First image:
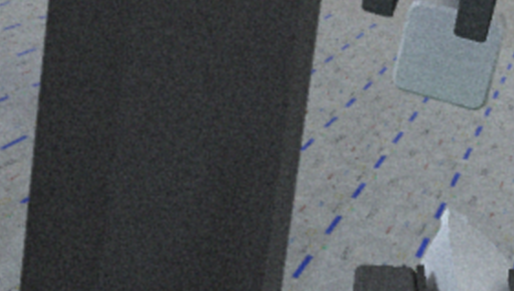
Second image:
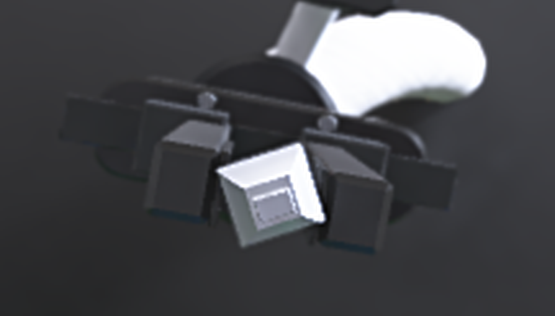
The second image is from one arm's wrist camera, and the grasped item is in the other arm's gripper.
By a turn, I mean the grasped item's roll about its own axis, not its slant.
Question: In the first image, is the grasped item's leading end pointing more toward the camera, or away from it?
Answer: away
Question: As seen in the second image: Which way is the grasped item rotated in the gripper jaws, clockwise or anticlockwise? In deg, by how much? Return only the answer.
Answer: anticlockwise, 28.1 degrees
